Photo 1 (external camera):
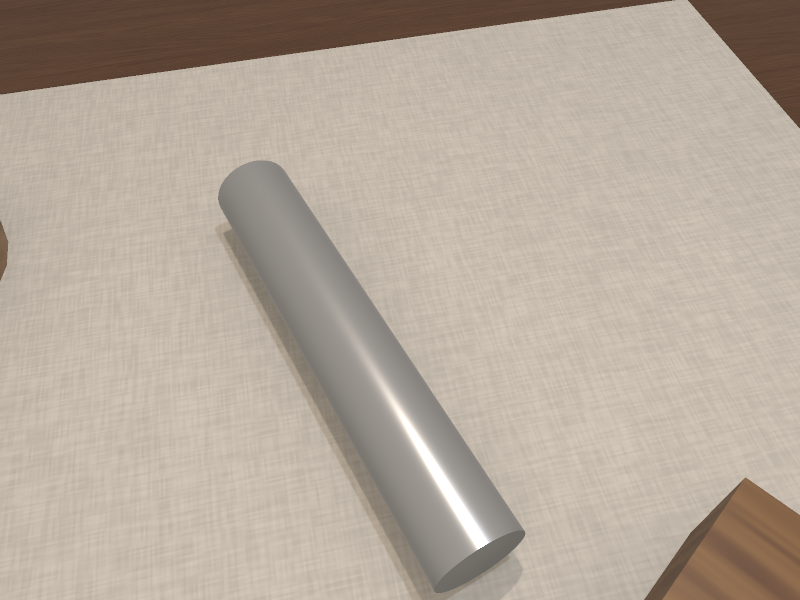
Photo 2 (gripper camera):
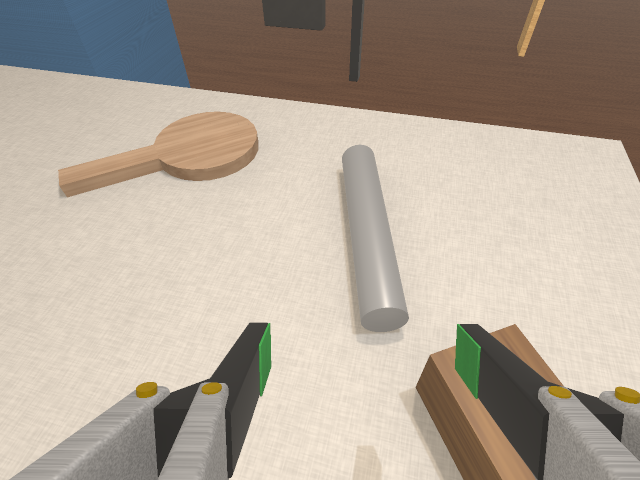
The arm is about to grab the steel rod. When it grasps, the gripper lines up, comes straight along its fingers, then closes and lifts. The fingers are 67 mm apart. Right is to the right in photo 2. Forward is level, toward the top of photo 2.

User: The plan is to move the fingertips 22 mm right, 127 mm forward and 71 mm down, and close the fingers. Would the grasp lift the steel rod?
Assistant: No

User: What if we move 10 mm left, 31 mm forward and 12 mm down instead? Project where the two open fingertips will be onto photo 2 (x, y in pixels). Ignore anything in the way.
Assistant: (257, 291) and (409, 292)

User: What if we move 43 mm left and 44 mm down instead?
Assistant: (186, 391) and (334, 392)

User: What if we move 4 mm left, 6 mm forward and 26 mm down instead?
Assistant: (269, 361) and (427, 362)

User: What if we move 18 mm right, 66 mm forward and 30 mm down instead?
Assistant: (321, 257) and (446, 257)
